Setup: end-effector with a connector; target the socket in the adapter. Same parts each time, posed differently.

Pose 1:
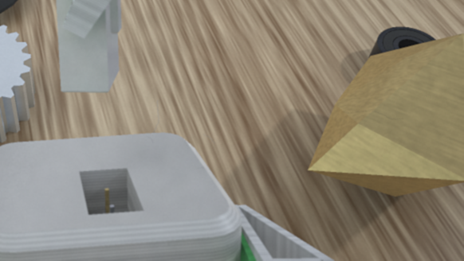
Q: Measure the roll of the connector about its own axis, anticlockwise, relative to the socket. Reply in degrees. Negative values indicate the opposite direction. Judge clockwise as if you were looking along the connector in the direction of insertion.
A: -16.2

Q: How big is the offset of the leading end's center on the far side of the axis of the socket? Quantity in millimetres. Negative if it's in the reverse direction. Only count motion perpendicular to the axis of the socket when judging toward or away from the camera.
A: 9.8

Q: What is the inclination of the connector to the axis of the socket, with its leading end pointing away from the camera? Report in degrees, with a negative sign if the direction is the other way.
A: -3.0

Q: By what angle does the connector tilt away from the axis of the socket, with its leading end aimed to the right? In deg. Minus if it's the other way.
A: 0.6

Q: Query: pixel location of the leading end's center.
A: x=91, y=81

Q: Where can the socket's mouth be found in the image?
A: x=109, y=189

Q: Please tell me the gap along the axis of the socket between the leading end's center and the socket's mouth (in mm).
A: 17.1 mm

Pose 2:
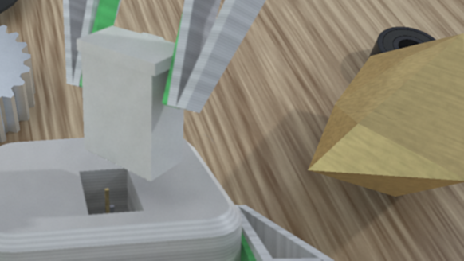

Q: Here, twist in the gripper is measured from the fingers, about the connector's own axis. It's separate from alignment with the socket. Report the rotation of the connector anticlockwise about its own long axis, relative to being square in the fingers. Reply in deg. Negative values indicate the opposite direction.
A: -0.3

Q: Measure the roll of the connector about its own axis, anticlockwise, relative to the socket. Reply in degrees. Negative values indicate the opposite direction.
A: 39.1

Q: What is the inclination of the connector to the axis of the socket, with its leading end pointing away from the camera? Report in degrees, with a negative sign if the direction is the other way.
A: 6.3

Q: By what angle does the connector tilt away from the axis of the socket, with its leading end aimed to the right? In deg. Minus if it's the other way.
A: -0.7

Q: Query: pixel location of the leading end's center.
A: x=132, y=155

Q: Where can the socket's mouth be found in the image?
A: x=109, y=189

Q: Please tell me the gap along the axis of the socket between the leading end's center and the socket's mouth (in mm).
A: 6.5 mm

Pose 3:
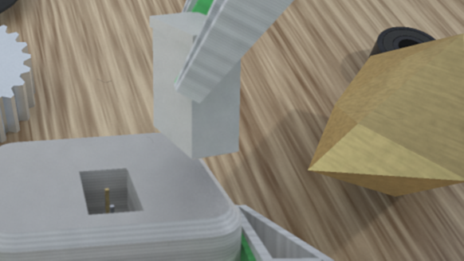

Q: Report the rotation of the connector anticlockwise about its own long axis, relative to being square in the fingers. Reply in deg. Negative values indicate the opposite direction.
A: 22.1

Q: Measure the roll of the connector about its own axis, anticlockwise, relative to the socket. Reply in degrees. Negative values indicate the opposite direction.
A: 11.1

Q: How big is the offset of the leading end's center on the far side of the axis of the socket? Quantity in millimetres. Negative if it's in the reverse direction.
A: 3.1

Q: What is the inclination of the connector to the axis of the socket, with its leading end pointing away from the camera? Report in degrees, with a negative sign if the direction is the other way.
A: 0.0

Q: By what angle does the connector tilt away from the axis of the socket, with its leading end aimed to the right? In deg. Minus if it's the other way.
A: 0.0

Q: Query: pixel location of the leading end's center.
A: x=193, y=139

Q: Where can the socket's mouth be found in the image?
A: x=109, y=189

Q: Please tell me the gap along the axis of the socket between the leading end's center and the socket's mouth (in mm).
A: 8.6 mm

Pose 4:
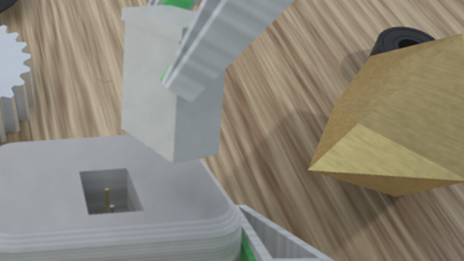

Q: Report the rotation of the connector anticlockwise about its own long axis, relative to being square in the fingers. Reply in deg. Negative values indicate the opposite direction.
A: 20.9

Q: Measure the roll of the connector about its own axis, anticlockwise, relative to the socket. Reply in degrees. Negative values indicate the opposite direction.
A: 20.9

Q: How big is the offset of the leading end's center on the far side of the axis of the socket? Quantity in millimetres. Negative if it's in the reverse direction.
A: -5.2

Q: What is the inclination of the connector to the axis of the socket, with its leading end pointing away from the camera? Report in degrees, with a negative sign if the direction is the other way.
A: -0.6

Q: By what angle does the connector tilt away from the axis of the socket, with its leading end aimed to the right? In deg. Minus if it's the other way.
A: -3.1

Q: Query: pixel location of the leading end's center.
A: x=167, y=141

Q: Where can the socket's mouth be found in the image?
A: x=109, y=189

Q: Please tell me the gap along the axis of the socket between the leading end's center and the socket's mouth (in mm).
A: 11.5 mm

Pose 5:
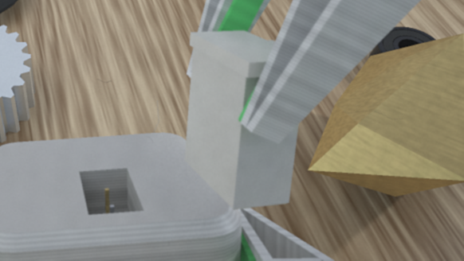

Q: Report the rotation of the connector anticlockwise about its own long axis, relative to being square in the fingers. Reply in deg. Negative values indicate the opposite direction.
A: 7.5

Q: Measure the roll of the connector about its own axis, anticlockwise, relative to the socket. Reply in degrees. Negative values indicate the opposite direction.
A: 9.6

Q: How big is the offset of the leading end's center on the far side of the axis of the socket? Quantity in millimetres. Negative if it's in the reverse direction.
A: -12.1

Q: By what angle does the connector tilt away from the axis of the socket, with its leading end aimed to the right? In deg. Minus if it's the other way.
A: -3.8

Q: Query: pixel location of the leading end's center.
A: x=232, y=181

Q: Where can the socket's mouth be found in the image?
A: x=109, y=189

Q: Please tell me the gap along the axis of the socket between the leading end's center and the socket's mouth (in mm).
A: 8.7 mm

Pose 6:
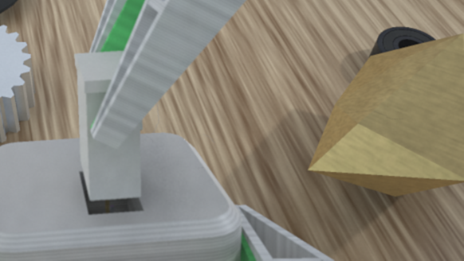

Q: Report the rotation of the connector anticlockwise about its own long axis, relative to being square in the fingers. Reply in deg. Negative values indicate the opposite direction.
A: 0.0

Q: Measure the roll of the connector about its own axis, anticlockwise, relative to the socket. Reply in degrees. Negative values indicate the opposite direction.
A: 0.0

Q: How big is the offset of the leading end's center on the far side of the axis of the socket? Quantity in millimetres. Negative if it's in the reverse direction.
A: 0.0

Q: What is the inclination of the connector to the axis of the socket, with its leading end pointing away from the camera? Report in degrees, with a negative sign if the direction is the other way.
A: 0.0

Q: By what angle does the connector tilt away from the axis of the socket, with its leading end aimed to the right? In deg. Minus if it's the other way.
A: 0.0

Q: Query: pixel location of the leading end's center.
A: x=108, y=178

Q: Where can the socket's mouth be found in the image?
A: x=109, y=189

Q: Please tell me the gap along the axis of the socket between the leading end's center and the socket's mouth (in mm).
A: 2.1 mm

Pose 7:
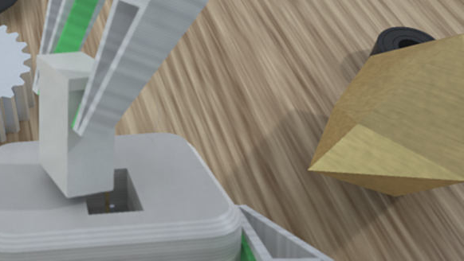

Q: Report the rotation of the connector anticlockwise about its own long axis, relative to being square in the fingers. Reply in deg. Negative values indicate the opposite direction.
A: 0.0

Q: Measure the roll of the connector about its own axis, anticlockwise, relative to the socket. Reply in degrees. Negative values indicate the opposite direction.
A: 16.3

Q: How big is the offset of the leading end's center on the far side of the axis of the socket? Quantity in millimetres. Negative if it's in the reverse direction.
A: 1.9

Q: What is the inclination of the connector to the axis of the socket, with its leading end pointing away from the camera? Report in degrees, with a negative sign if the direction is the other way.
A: -1.4

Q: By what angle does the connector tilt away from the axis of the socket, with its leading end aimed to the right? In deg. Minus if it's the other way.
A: -3.0

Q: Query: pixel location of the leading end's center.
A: x=74, y=176

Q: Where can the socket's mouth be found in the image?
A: x=109, y=189

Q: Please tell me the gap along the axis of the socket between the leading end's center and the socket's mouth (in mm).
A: 1.8 mm

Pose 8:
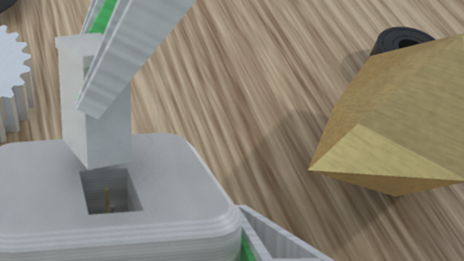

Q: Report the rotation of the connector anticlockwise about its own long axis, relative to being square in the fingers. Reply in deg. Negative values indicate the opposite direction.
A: 14.8

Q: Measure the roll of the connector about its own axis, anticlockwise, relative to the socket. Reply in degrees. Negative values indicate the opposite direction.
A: 13.1

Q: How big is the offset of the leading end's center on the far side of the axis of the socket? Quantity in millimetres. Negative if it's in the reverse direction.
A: 7.8

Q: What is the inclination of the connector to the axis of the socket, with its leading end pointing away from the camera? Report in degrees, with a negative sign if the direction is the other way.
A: -0.8

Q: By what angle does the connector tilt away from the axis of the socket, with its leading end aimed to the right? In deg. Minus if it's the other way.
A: 0.4

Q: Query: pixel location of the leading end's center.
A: x=95, y=151

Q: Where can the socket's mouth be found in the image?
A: x=109, y=189

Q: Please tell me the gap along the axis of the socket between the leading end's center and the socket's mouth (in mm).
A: 3.9 mm
